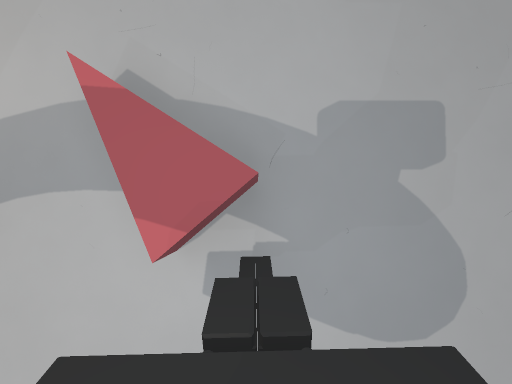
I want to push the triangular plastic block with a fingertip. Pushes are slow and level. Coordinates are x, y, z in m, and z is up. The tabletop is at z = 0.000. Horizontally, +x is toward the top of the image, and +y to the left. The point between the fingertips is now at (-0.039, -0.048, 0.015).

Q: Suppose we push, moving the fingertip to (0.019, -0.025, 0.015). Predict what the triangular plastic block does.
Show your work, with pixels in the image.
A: The push goes from (255, 266) to (220, 174).
In the image, it goes mostly up.
The center of mass is at (170, 166).
The push's line passes right of the center of mass.
Pushing up, right of the center of mass, turns it counterclockwise.
Answer: It slides, and turns counterclockwise by about 20° (seen from above).

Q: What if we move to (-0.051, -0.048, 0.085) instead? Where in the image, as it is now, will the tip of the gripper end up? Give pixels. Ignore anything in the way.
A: (256, 352)
